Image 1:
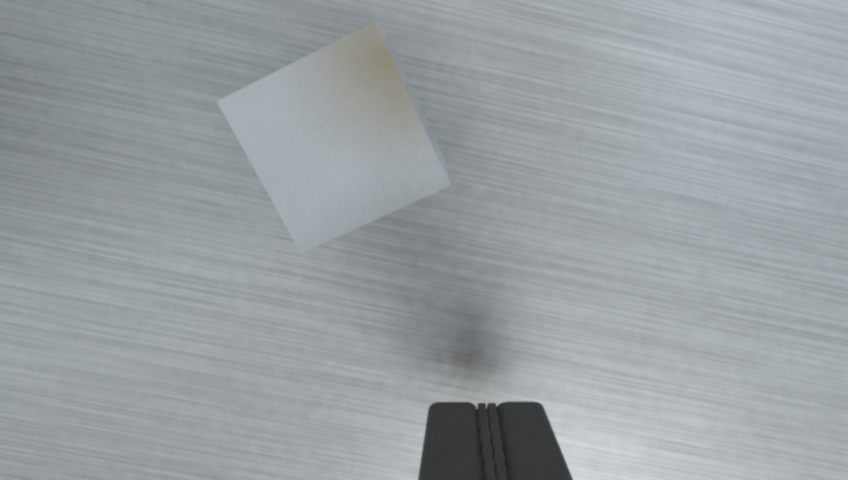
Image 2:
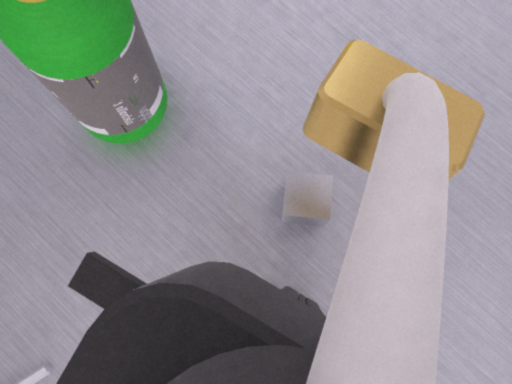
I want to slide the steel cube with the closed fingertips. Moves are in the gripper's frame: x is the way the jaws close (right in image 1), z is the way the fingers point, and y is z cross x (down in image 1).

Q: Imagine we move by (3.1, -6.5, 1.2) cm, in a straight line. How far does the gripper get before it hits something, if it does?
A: All the way
